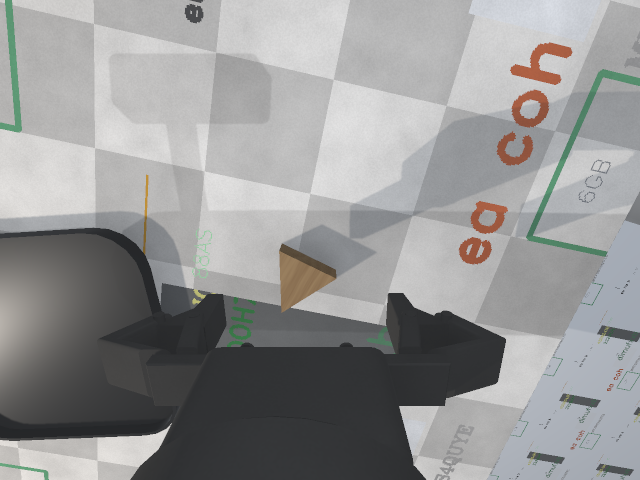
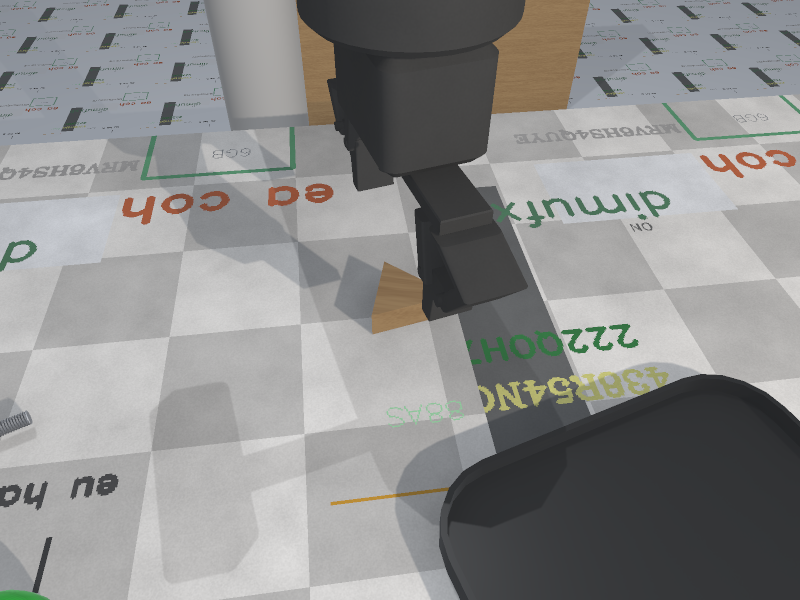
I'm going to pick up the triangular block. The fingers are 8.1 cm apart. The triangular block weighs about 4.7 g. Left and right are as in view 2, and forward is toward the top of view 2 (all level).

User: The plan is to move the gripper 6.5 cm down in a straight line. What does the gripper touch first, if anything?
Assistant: The table
